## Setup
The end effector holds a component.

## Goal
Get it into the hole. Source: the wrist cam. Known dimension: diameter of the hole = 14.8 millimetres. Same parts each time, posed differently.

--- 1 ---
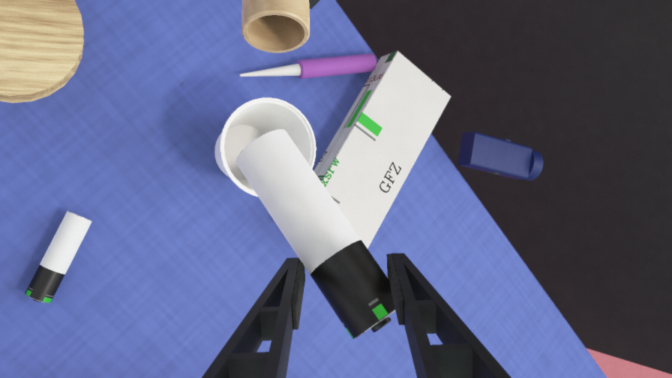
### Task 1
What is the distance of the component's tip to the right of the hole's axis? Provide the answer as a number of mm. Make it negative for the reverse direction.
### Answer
-3.5
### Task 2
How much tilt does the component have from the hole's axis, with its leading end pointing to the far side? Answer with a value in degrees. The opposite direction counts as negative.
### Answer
-4
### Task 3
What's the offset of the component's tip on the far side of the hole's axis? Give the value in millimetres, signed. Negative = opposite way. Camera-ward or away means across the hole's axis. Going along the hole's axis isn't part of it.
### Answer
+3.5
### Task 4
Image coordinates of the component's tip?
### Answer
(260, 146)

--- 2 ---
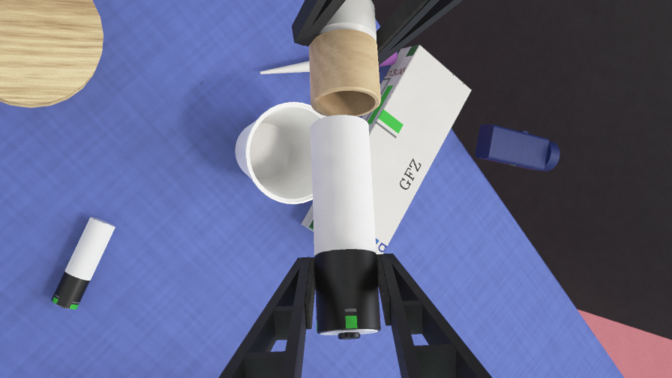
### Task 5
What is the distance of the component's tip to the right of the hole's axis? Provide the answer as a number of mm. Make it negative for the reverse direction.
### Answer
-1.8
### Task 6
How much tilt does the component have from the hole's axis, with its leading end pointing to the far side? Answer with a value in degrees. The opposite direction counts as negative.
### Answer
0
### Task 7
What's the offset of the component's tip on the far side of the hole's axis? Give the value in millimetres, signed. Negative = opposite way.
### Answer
+0.8
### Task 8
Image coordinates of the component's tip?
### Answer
(339, 125)
